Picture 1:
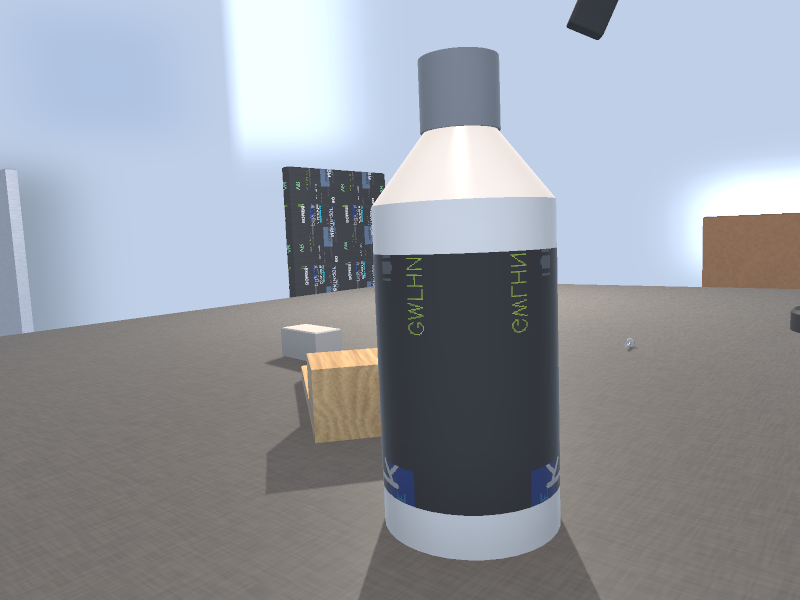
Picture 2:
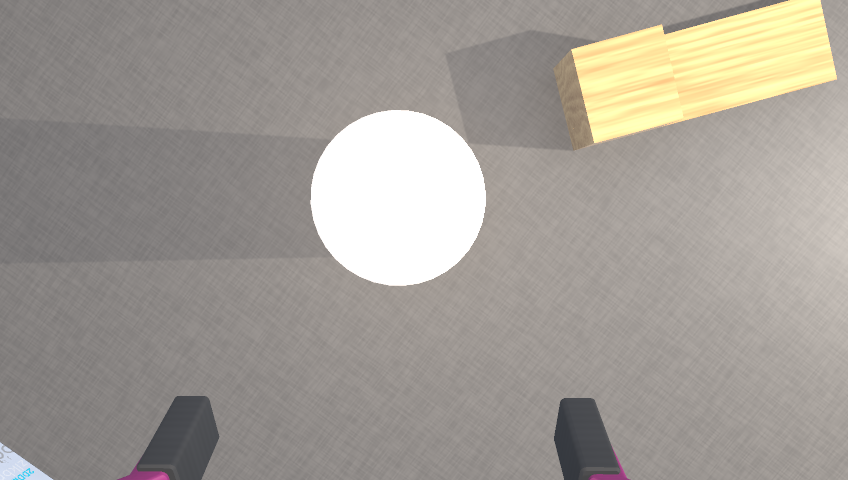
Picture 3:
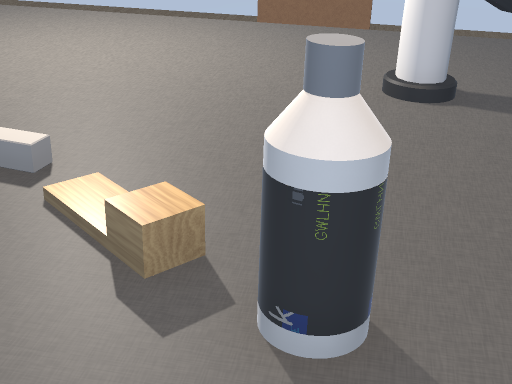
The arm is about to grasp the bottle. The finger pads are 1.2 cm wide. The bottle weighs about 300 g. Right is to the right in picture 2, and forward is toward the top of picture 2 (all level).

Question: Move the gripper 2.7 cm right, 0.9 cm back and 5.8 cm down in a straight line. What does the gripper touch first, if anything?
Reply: Nothing
